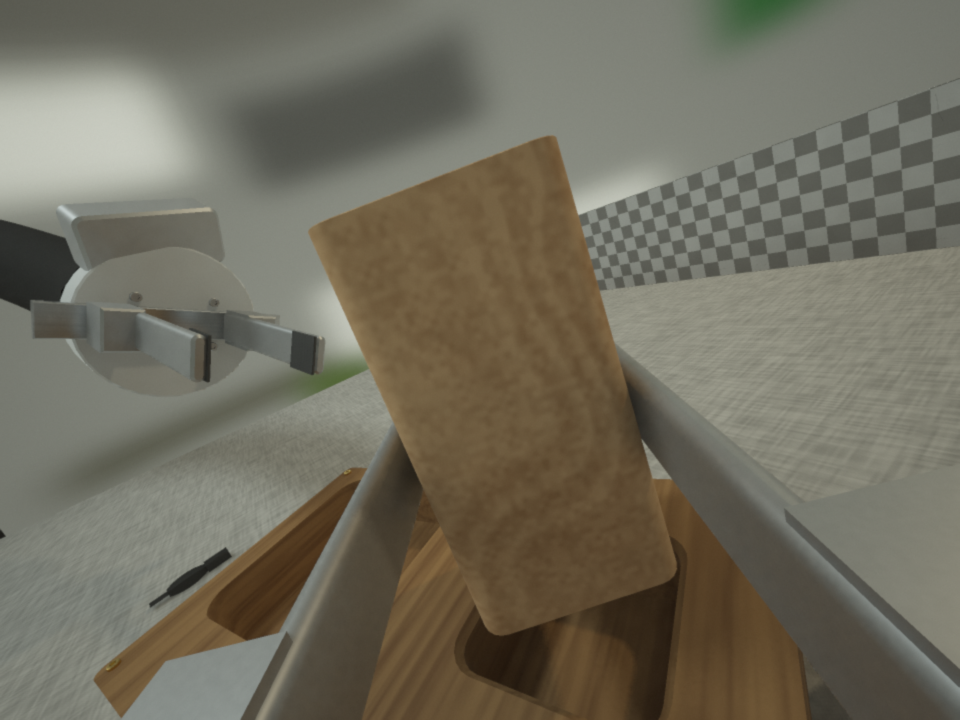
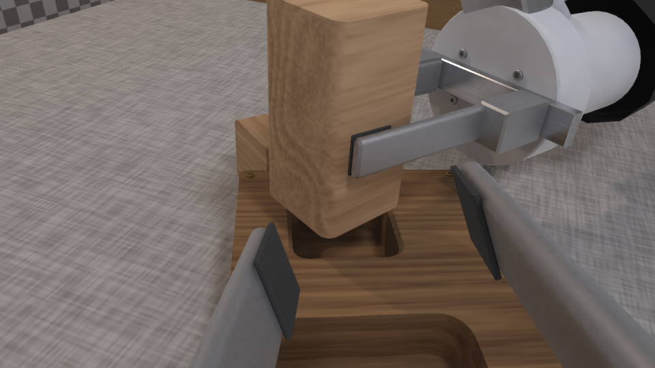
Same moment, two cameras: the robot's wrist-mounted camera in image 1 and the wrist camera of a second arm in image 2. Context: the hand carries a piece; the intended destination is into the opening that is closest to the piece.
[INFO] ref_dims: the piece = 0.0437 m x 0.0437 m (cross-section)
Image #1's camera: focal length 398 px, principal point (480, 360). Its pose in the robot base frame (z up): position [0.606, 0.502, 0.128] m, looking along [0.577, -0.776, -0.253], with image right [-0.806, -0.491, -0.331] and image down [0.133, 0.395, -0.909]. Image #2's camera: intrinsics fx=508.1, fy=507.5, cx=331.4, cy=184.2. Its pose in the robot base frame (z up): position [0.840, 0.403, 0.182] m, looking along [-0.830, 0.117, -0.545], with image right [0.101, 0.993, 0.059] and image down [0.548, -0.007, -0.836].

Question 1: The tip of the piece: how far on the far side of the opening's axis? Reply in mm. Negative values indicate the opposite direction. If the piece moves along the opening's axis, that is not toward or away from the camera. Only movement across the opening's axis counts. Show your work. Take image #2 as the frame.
Image #2: tip at (333, 197), opening at (342, 221)
Image #1: tip at (559, 538), opening at (571, 597)
Let g be the gap along the axis, d the offset away from image #2's camera, and s the offset to the right in image #2
s ≈ -4.9 mm
In image #2 it looks 10.2 mm out along the axis: 0.8 g + 0.6 d + 0.01 s = 10.2
In image #1 it looks 12.9 mm out along the axis: 0.68 g - 0.52 d - 0.52 s = 12.9
Solving: g = 14.0 mm, d = -1.6 mm
So: -1.6
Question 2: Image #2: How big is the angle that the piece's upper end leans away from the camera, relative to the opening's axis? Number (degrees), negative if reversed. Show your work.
Tip at (333, 197)
50 mm back along its center line: (340, 94)
If it were straight, that would be at (341, 93)
The difference has a component of 0.8 px closer to the camera
At about 1.0 px/mm, that's 0.8 / 1.0 = 0.8 mm
Its upper end leans asin(0.8 / 50) = 1° that way, so its tip points farther from the camera
So: -1
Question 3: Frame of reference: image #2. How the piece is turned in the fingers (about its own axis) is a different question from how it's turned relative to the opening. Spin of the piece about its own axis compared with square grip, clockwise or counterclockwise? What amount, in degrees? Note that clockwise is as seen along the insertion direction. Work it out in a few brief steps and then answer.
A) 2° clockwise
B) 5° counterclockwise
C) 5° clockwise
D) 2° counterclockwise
Across its tip, its midline runs from (294, 215) to (368, 182)
Square in the fingers, that would run from (291, 213) to (371, 183)
So it's rolled about 5° counterclockwise
So: B
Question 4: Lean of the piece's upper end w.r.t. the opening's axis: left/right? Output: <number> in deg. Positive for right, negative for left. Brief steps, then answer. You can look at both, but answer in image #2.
Tip at (333, 197)
50 mm back along its center line: (340, 94)
If it were straight, that would be at (341, 93)
The difference has a component of 0.5 px left
At about 2.54 px/mm, that's 0.5 / 2.54 = 0.2 mm
Its upper end leans asin(0.2 / 50) = 0° that way
So: 0
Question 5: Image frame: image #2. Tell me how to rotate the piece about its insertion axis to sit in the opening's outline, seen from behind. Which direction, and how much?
Clockwise, 34 degrees
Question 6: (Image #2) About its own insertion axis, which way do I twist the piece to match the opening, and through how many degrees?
Clockwise, through 34 degrees.
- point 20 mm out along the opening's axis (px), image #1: (549, 534)
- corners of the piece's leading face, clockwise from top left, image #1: (477, 513), (610, 468), (687, 576), (485, 642)
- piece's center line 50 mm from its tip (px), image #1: (495, 362)
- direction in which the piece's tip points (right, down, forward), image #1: [0.34, 0.91, 0.24]
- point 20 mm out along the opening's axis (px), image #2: (345, 185)
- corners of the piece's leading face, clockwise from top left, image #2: (265, 191), (338, 162), (402, 204), (326, 242)
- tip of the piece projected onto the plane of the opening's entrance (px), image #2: (331, 222)
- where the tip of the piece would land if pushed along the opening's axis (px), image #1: (574, 579)
